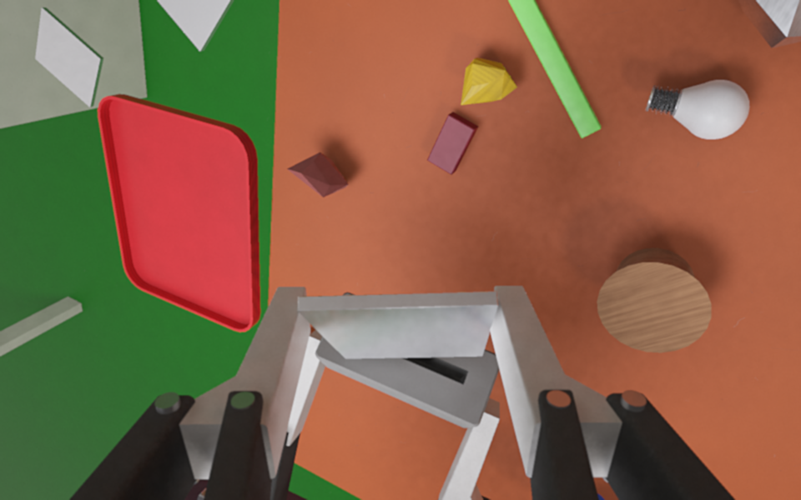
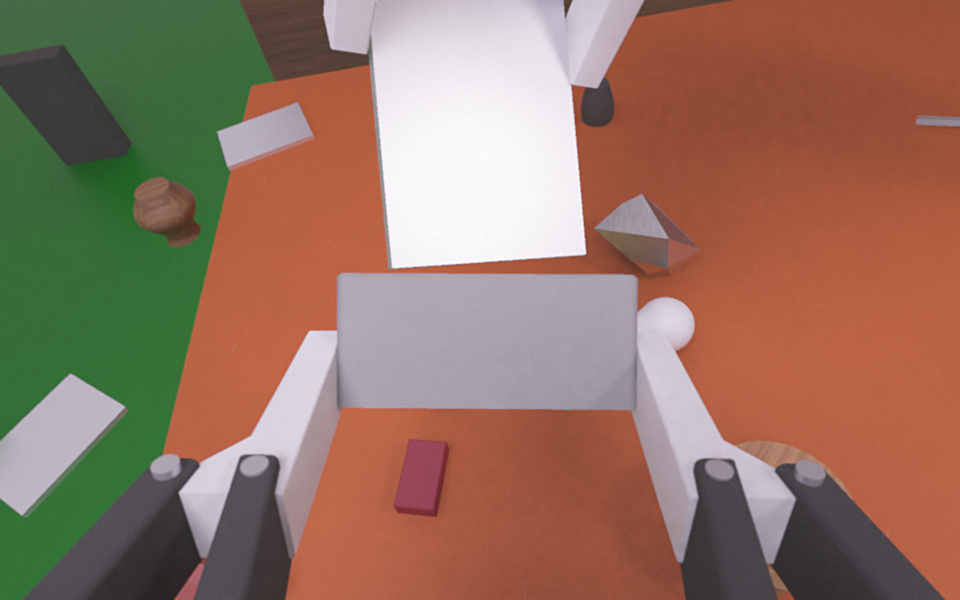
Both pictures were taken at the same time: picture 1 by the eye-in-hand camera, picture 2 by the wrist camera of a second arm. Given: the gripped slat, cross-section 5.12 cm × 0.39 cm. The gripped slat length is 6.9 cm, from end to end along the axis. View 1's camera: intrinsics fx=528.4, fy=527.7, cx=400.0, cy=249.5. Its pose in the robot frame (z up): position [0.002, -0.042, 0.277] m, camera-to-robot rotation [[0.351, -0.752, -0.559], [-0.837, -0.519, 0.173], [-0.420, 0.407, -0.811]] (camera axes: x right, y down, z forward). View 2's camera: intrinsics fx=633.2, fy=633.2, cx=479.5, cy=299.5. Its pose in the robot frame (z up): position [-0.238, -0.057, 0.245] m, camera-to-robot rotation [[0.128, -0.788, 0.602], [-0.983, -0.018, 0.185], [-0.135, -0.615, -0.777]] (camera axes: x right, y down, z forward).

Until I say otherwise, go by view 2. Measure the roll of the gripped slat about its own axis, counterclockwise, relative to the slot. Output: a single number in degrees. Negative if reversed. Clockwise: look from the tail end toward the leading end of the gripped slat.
23.3
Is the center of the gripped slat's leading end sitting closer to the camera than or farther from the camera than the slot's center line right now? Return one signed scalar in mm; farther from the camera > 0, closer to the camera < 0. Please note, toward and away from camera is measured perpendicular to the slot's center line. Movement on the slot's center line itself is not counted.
0
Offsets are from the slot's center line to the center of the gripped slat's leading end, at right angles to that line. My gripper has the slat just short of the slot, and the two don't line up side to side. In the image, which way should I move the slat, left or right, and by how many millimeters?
Left, 5 mm
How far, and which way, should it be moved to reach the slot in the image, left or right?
5 mm left
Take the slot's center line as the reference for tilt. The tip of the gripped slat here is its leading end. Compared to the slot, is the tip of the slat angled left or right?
Right.
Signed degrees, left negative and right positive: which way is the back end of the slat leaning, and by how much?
-5.5°
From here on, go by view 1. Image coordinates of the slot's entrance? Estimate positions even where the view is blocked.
(401, 350)
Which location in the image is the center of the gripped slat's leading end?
(413, 352)
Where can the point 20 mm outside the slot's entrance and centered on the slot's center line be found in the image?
(401, 341)
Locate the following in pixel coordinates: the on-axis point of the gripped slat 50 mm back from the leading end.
(402, 319)
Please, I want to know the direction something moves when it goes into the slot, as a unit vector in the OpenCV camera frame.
[0.00, 0.33, 0.94]
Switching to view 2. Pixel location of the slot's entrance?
(473, 275)
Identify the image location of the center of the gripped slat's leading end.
(492, 261)
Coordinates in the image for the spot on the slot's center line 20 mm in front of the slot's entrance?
(473, 193)
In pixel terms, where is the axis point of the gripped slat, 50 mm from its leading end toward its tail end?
(473, 57)
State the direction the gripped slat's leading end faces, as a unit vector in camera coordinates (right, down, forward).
[0.09, 1.00, 0.01]
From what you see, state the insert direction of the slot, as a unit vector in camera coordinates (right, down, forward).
[-0.01, 1.00, 0.02]
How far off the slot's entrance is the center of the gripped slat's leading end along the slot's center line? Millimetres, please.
3 mm
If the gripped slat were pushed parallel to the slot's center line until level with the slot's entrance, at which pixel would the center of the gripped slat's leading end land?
(492, 275)
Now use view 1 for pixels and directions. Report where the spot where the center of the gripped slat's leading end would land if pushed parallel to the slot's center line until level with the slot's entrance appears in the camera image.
(413, 353)
